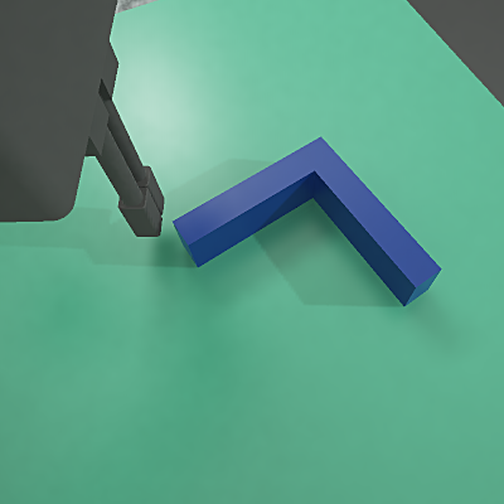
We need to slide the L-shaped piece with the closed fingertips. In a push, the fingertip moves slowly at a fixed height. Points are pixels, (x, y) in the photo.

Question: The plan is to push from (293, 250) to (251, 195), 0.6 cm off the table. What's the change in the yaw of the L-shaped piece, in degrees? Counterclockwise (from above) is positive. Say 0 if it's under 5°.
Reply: -16
